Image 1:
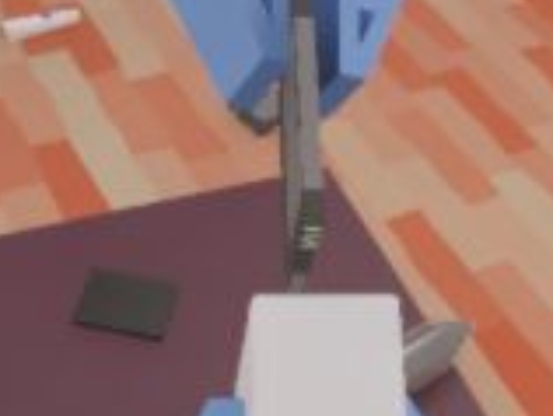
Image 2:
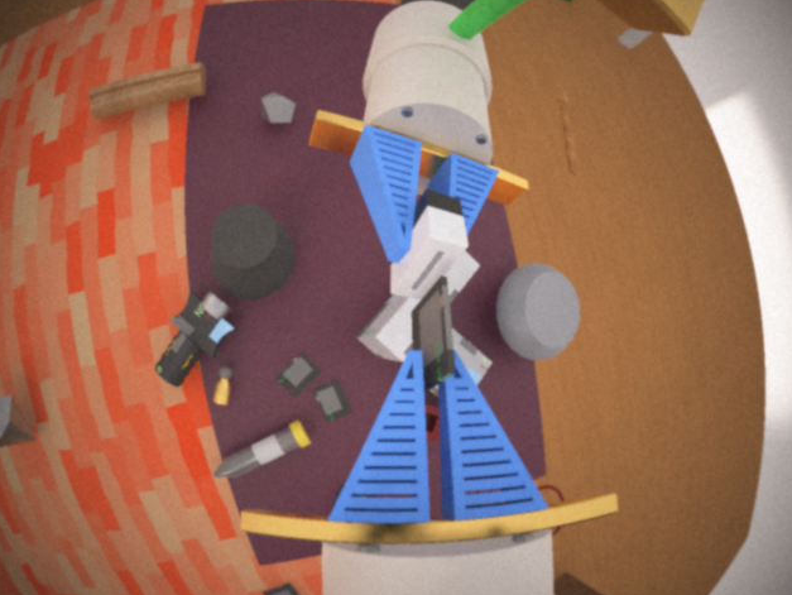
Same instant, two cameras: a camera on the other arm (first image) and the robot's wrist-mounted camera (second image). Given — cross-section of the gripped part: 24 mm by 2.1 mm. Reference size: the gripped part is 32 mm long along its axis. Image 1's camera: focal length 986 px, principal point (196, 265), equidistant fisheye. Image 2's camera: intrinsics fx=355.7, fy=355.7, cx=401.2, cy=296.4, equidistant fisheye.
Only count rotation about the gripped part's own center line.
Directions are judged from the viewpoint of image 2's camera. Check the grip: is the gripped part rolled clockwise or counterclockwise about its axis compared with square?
Clockwise
